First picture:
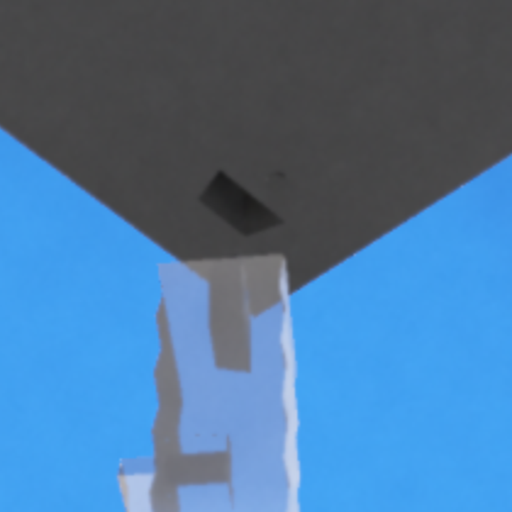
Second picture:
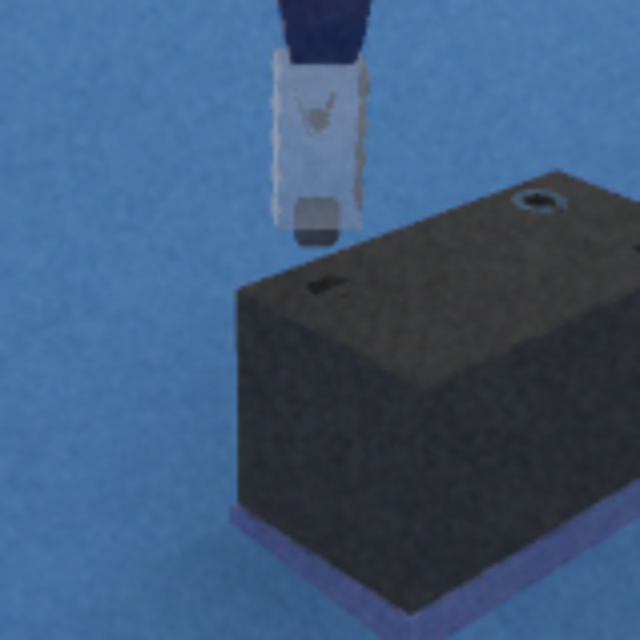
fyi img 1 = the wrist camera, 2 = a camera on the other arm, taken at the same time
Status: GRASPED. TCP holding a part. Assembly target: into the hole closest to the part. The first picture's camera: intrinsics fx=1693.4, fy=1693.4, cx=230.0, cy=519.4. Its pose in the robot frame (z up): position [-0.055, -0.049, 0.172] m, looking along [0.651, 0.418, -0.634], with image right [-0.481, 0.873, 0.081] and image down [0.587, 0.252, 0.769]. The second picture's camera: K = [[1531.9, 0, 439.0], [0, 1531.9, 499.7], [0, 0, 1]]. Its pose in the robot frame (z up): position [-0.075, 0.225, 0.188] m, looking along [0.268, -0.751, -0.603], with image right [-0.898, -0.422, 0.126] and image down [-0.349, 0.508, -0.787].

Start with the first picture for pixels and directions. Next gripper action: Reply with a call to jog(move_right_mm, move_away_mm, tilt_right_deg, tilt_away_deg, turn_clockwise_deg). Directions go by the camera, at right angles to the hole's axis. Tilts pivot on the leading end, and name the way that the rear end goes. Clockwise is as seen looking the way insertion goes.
jog(0.9, -1.8, 1, 1, -37)
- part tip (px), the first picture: (229, 275)
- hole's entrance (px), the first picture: (237, 207)
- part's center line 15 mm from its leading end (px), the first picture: (229, 401)
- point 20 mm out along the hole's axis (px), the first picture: (241, 371)
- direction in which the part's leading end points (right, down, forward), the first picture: [0.00, -0.80, 0.60]
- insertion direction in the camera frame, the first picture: [-0.02, -0.81, 0.59]
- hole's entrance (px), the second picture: (324, 284)
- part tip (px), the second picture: (315, 245)
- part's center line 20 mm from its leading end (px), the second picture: (318, 135)
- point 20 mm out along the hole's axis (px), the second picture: (327, 177)
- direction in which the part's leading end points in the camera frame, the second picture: [-0.07, 0.84, 0.54]
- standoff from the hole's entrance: 7.0 mm
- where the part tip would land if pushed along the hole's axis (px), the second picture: (314, 281)
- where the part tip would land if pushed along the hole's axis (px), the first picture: (228, 221)
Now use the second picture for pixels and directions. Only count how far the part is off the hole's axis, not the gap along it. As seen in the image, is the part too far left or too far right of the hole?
Too far left
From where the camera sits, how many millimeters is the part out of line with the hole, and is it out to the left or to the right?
1.8 mm, to the left
